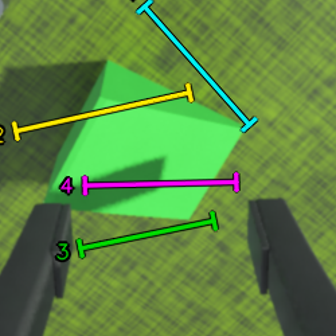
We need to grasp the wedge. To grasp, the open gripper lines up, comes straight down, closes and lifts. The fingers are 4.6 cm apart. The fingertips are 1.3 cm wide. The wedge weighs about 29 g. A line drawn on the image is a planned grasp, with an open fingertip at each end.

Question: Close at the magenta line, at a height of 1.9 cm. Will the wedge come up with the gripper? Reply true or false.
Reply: false
